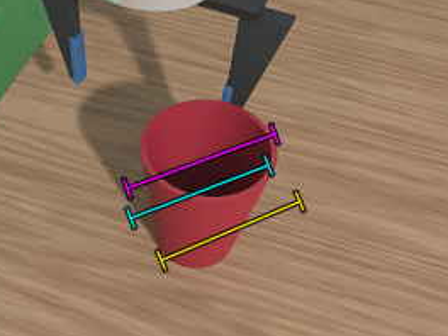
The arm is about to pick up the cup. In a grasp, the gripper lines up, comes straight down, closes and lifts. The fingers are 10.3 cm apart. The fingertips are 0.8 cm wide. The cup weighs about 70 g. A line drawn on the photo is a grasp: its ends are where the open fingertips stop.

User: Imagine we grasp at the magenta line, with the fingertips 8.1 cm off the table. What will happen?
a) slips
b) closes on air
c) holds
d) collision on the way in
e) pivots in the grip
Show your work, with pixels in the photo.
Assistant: Open fingertips: (127, 188) and (274, 134)
Way in: clear.
The fingers overlap it by 1.1 cm from their tips.
Width at the pads: 8.0 cm
Once gripped, the pads press on it head-on.
Weight: about 70 g
Center of mass: (200, 197), 0.4 cm horizontally from the middle of where it's gripped
The pads can hold that.
Answer: c
